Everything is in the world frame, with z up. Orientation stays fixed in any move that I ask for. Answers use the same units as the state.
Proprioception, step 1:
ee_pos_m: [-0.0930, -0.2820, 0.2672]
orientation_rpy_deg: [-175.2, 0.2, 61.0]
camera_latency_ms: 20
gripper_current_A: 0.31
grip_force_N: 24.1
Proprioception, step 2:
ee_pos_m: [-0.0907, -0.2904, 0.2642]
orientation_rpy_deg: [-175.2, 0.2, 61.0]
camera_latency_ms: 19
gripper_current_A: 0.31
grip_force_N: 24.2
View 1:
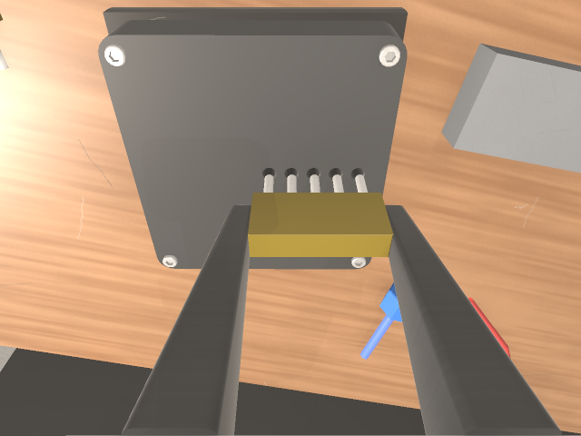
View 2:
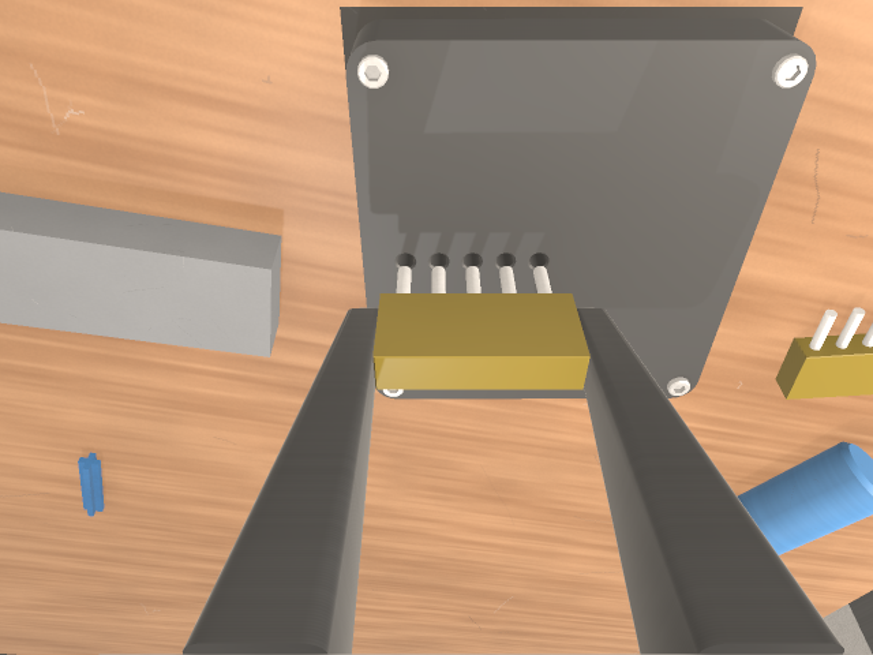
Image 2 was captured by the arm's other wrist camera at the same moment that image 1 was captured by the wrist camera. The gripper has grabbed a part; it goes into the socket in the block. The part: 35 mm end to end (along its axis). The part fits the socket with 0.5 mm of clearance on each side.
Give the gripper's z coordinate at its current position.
0.2642 m
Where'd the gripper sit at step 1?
[-0.0930, -0.2820, 0.2672]
